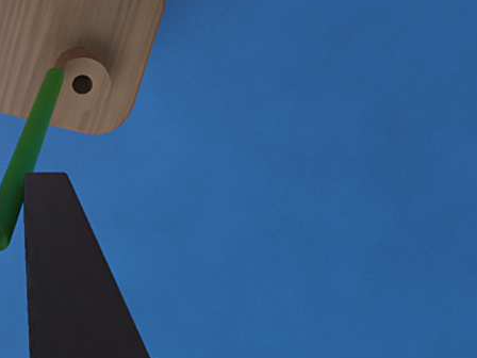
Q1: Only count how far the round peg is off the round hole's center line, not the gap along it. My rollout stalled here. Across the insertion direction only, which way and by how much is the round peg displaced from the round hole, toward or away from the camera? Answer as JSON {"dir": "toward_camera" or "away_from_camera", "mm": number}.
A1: {"dir": "toward_camera", "mm": 3.8}

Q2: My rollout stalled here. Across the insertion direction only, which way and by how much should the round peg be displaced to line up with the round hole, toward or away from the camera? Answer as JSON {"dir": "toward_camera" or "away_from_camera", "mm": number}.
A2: {"dir": "away_from_camera", "mm": 3.8}

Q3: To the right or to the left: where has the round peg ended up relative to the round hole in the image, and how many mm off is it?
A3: To the left, 5.5 mm

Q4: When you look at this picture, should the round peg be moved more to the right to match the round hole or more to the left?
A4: right

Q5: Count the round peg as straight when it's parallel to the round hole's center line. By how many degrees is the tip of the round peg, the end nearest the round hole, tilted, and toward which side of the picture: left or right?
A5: 9° to the right
